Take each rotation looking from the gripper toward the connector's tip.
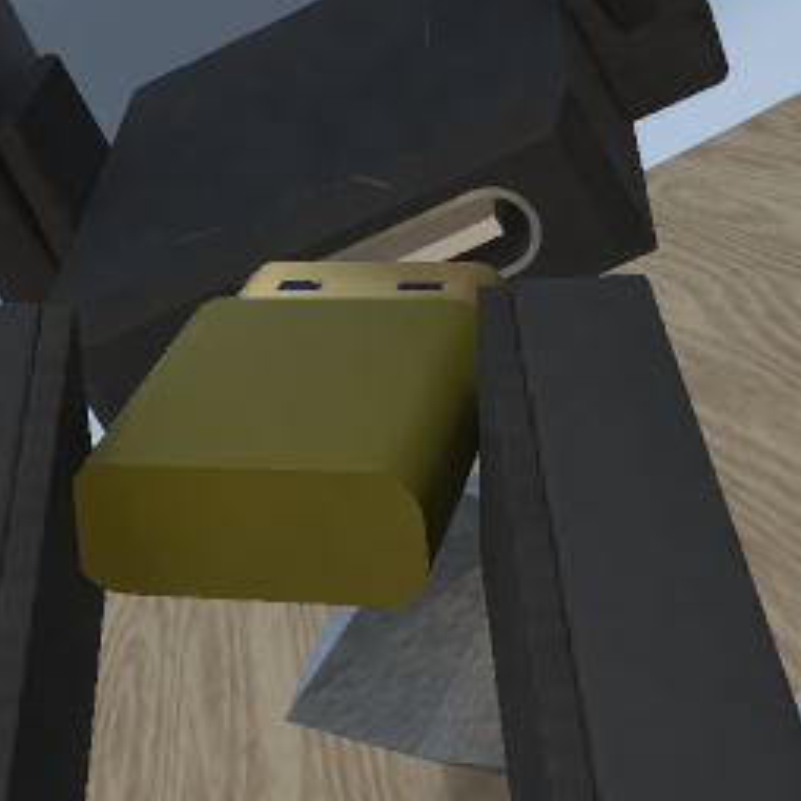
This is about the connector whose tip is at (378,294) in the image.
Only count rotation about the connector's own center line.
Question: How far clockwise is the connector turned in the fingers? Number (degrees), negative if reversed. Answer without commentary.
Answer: -3
